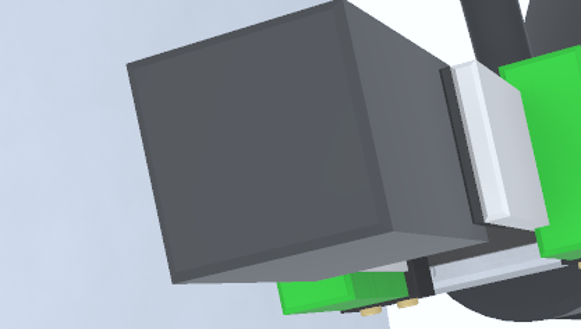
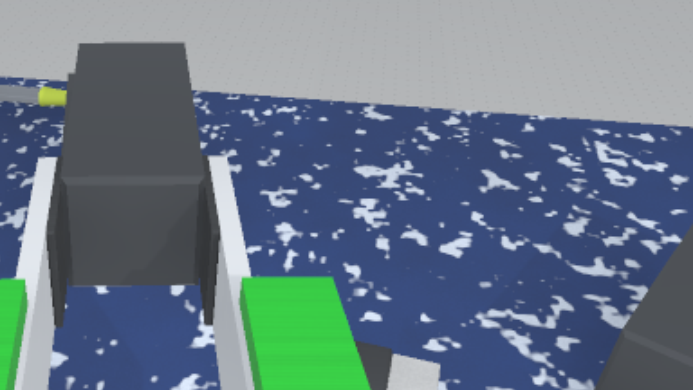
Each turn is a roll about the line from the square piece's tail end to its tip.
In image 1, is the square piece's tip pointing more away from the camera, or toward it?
Toward
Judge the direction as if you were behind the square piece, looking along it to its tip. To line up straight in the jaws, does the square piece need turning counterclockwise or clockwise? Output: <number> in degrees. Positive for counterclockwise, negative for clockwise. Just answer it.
0
